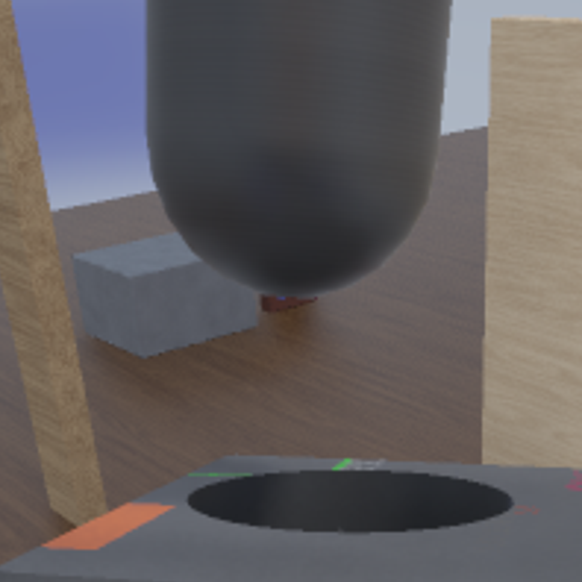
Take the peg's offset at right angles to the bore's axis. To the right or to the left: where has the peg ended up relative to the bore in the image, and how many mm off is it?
To the left, 5.9 mm
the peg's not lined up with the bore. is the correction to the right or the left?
to the right
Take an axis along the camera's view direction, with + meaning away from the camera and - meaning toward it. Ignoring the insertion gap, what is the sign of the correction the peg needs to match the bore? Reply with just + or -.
-
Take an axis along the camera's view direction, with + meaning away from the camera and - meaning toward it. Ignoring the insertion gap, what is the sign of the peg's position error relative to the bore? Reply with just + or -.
+
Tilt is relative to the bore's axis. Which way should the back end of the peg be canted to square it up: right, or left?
It should be canted left.
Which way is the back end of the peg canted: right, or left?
It's canted right.
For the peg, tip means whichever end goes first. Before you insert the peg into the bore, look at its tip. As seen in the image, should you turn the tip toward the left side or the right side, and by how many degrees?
The right side, 4 degrees
